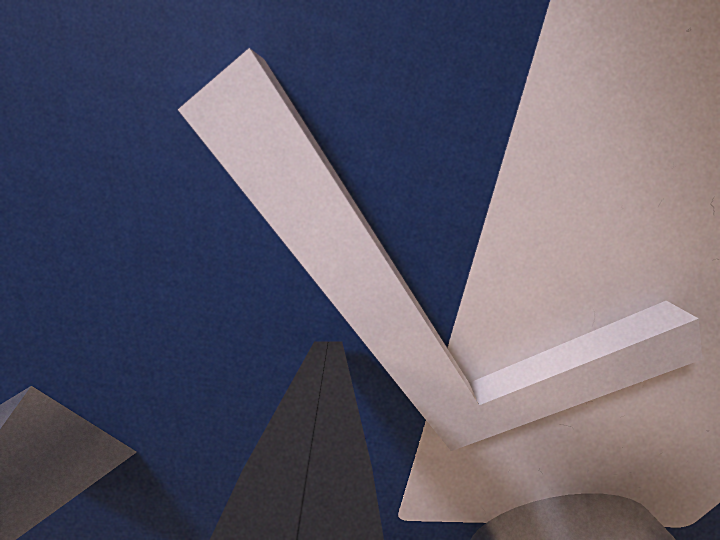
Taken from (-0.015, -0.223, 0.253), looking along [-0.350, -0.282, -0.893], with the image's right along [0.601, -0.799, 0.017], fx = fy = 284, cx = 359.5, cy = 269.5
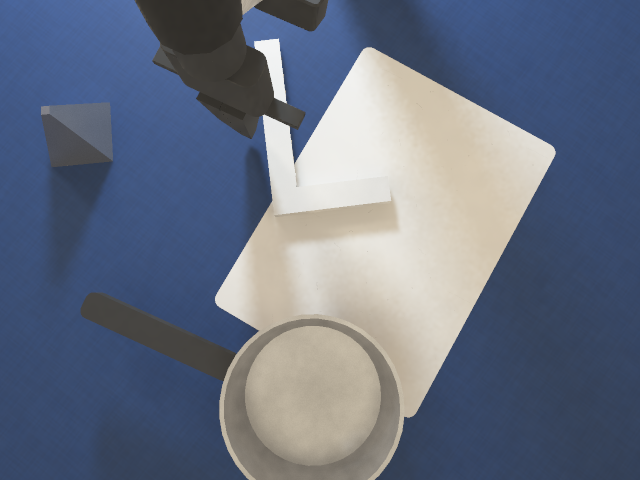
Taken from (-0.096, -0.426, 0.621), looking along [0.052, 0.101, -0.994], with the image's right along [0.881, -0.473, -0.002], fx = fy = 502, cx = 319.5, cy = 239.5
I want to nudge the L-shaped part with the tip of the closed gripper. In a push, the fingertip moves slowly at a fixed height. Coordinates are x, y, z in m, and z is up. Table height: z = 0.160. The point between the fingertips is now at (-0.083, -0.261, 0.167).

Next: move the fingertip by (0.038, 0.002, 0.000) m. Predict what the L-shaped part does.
It slides, and turns clockwise by about 15° (seen from above).

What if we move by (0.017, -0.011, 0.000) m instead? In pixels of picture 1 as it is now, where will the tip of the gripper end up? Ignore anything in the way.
(378, 333)

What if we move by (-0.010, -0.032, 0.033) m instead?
(383, 477)
